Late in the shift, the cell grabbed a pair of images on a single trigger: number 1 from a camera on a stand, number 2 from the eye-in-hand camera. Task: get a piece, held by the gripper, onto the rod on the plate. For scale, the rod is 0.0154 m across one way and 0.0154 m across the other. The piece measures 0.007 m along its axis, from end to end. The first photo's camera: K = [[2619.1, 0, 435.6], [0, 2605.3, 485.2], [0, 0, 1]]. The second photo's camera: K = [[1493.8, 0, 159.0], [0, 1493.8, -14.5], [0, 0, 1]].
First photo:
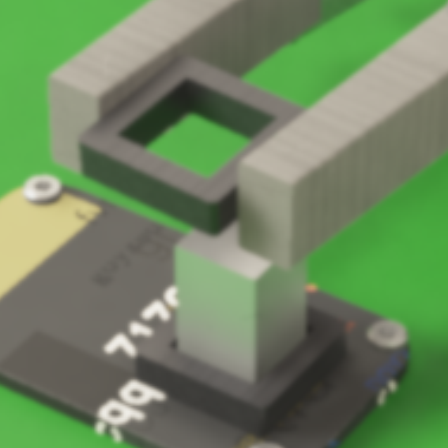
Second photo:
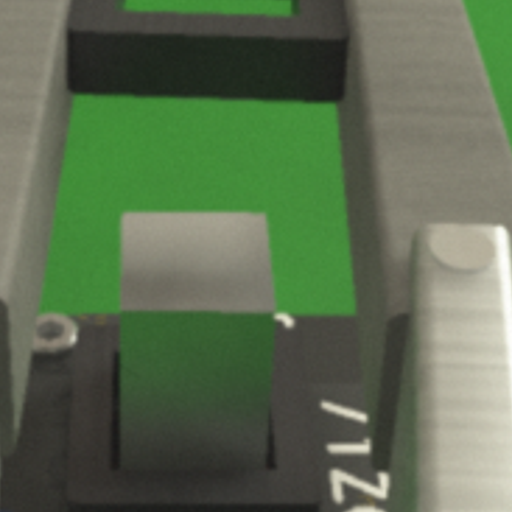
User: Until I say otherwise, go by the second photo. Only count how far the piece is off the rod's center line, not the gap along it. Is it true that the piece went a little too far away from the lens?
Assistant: Yes
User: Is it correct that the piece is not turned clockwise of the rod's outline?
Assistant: No
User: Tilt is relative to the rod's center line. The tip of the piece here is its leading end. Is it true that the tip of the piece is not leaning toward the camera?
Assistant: No
